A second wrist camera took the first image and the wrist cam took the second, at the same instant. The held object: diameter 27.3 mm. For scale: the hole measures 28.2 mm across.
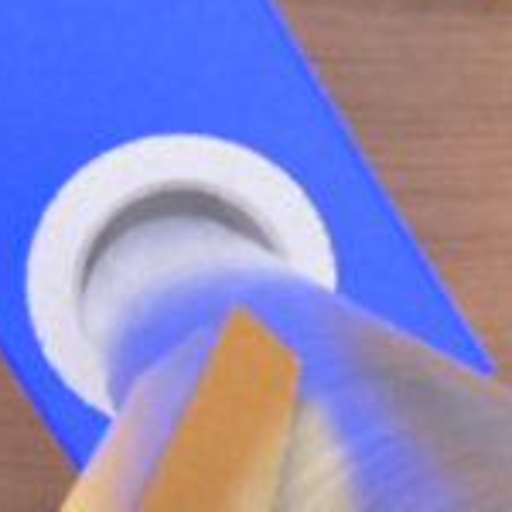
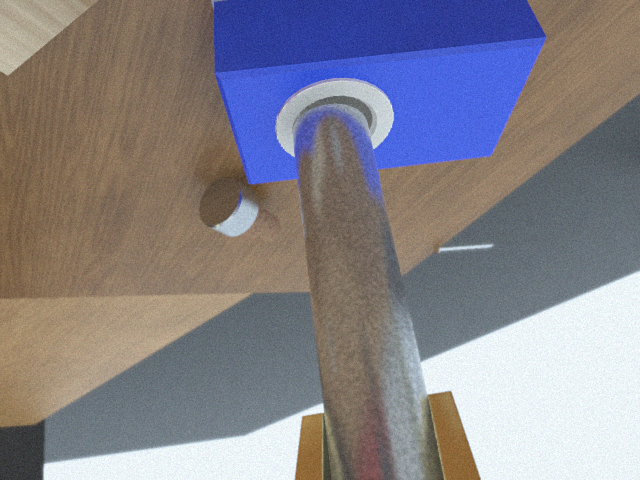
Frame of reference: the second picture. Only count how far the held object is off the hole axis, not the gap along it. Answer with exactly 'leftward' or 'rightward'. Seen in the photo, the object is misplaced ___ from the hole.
leftward

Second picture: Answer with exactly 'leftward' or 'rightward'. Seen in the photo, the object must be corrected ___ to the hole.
rightward

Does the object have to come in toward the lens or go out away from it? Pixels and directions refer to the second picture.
out
